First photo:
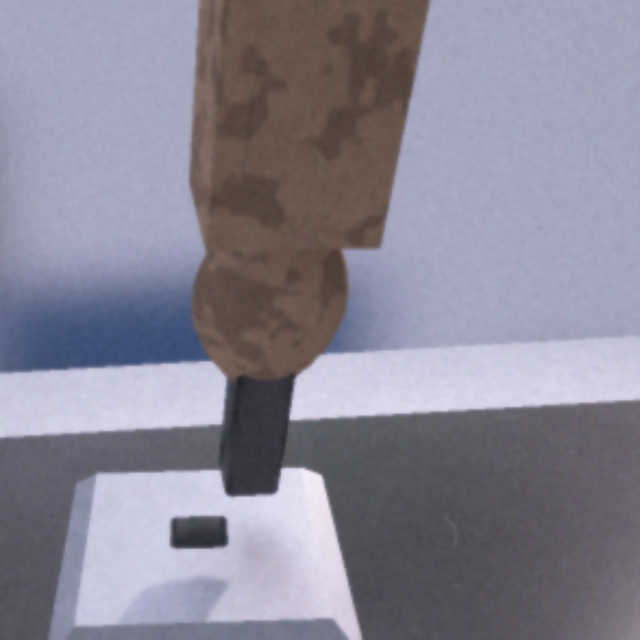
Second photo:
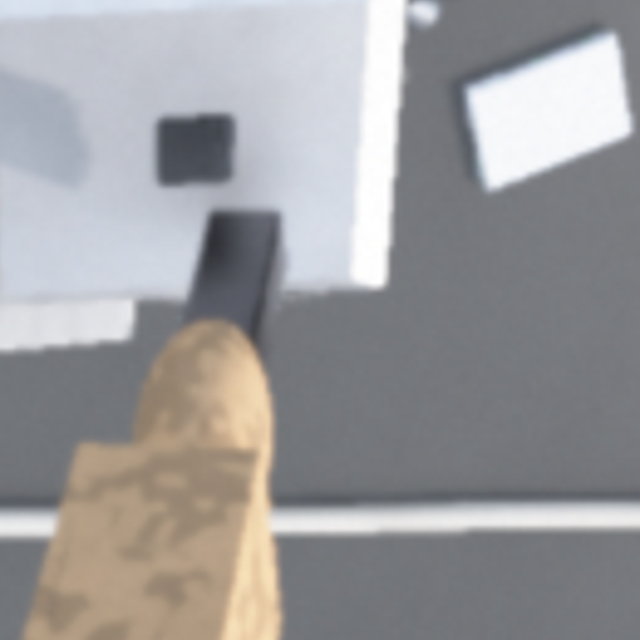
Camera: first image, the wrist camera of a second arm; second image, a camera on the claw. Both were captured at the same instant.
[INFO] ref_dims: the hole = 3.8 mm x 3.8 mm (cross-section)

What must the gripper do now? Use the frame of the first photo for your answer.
Swing the held insert's rear end 5° left and 15° away from the camera, pivoting on its tip. Roll it 7° clockwise, as seen from its rear end. Move the held insert 3 mm left and 2 mm toward the camera. Then push it straight in.

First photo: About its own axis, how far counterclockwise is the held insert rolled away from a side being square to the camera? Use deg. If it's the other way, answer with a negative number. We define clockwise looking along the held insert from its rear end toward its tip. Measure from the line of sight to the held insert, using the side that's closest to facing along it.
14

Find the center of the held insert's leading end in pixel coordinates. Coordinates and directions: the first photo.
(247, 477)

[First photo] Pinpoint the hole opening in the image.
(198, 531)

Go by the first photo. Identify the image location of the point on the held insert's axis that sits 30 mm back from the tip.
(301, 47)

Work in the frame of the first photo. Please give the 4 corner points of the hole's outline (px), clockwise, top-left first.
(170, 517), (226, 515), (229, 547), (169, 549)

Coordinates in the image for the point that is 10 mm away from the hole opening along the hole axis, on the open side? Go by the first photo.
(194, 397)

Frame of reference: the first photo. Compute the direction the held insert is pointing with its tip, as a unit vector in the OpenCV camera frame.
[-0.06, 0.77, 0.64]

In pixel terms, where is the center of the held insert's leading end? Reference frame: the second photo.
(248, 239)

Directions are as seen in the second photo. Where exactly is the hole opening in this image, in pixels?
(194, 150)

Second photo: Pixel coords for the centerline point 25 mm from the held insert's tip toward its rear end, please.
(164, 608)

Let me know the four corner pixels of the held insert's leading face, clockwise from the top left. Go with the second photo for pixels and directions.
(206, 207), (283, 207), (289, 270), (213, 269)

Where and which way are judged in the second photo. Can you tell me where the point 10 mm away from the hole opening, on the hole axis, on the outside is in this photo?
(221, 261)

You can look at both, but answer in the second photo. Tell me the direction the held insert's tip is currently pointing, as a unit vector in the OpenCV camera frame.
[0.22, -0.62, 0.75]

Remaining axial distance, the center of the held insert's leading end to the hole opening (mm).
3 mm

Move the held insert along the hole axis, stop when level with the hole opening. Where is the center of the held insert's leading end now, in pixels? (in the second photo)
(240, 209)

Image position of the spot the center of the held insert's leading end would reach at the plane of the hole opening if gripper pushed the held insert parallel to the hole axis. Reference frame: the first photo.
(248, 511)
